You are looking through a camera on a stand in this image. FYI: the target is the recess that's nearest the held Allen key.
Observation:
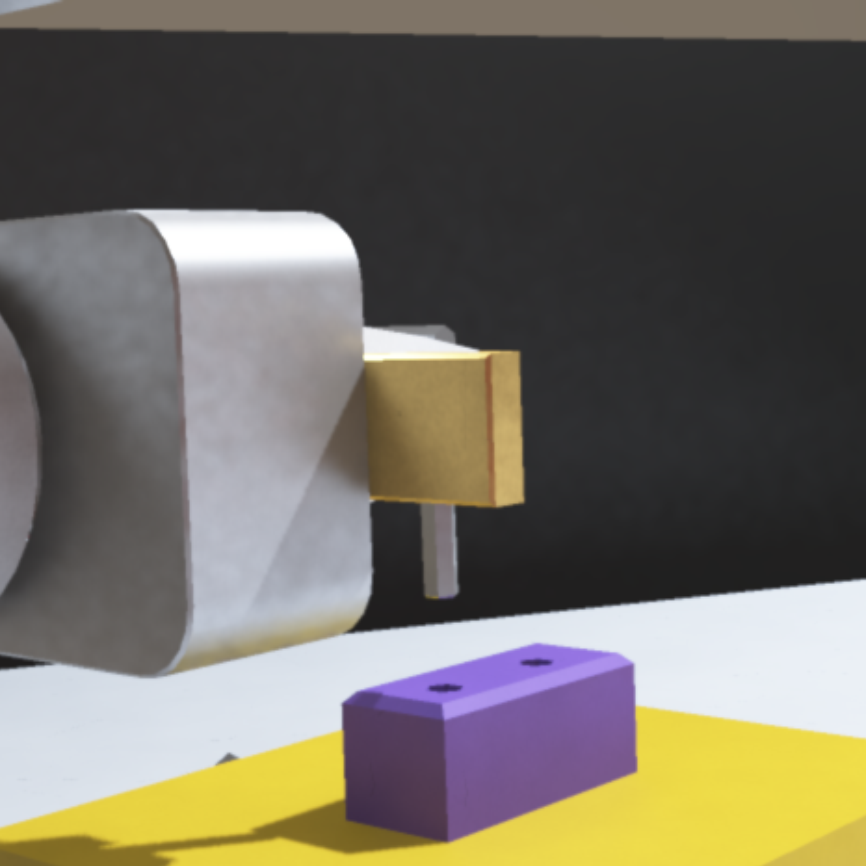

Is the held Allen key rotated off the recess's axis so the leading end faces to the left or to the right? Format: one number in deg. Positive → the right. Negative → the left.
0
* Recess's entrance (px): [444, 688]
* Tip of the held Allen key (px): [441, 596]
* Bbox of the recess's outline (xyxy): [426, 684, 462, 692]
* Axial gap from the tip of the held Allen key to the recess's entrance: 14.7 mm
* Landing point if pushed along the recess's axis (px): [444, 688]
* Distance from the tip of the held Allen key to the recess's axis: 0.0 mm
